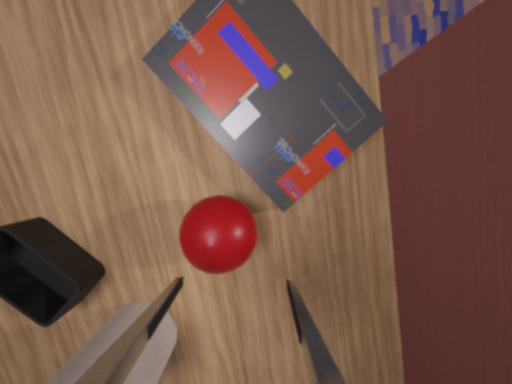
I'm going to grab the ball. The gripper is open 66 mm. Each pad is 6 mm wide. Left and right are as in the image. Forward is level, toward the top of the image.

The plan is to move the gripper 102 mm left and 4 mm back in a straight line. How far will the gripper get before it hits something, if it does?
All the way
